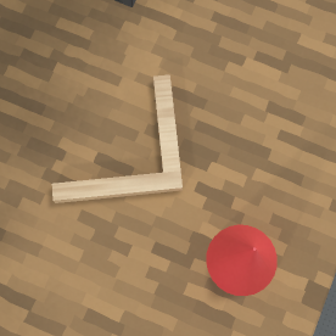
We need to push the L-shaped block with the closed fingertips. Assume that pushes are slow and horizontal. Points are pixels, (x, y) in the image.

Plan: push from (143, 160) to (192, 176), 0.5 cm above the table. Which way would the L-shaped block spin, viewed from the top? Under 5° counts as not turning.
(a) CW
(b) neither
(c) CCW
b
